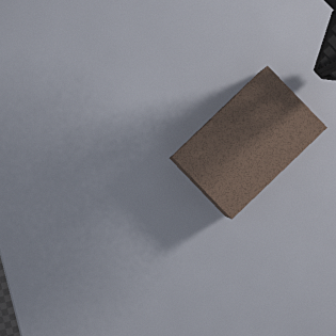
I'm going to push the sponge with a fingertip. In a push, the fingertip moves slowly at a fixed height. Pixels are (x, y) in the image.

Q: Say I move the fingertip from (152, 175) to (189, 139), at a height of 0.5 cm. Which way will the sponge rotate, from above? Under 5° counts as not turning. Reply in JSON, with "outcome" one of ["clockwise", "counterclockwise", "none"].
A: {"outcome": "clockwise"}
